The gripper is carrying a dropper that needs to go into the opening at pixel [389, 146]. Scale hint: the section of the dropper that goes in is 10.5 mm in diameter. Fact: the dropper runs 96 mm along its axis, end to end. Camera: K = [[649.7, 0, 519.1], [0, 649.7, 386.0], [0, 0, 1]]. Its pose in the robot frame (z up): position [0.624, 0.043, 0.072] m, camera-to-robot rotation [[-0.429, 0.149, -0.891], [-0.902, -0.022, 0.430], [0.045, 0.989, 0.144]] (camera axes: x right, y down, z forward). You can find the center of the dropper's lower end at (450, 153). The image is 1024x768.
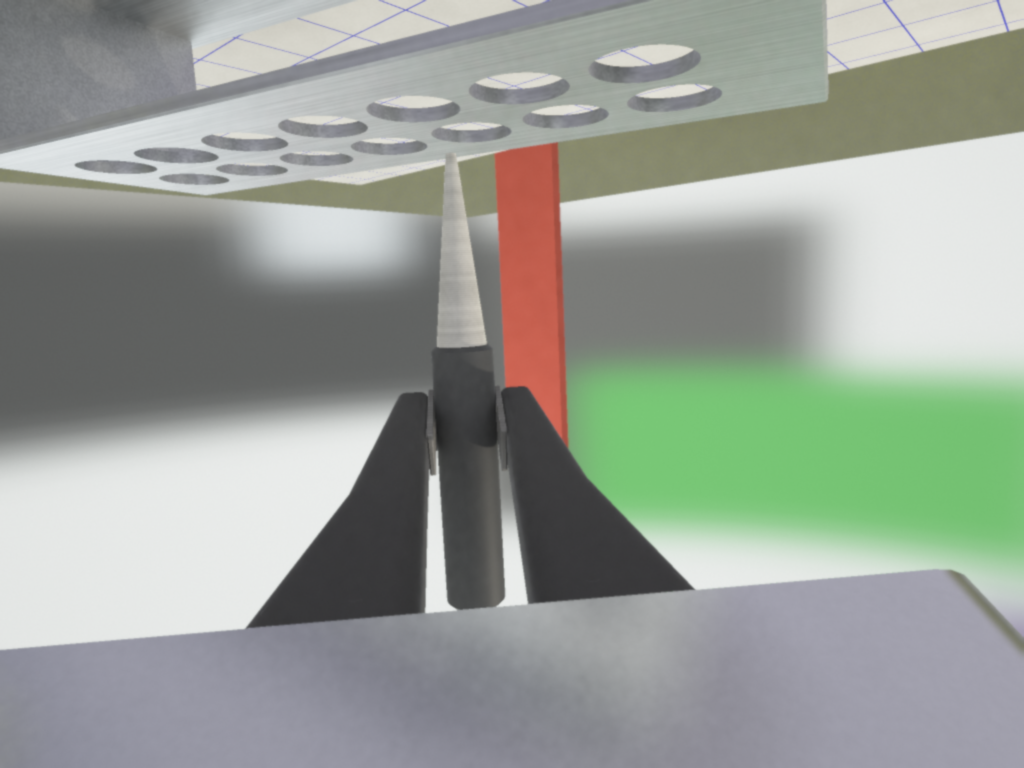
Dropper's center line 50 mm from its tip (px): (464, 397)
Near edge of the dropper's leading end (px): (450, 152)
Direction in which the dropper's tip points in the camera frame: [-0.04, -0.99, -0.14]
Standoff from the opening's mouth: 2.7 mm
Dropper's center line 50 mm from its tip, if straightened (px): (464, 397)
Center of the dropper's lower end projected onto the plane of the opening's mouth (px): (449, 139)

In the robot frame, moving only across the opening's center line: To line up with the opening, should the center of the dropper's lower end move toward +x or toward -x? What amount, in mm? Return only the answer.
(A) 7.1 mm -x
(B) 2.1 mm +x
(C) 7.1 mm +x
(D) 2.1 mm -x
B

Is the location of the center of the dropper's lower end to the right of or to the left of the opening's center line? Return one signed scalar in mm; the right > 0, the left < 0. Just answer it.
+12.3

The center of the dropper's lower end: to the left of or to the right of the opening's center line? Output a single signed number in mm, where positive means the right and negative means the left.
+12.3

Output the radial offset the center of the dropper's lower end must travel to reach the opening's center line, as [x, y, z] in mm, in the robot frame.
[2.1, 13.4, 0.0]

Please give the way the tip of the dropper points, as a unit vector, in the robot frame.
[0.00, 0.00, -1.00]

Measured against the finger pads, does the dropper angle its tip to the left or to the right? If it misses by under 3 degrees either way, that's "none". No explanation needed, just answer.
none

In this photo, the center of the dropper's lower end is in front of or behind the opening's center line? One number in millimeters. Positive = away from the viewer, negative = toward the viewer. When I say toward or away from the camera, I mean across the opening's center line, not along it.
-5.6

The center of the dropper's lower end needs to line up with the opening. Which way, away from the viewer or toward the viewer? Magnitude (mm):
Away, 5.6 mm
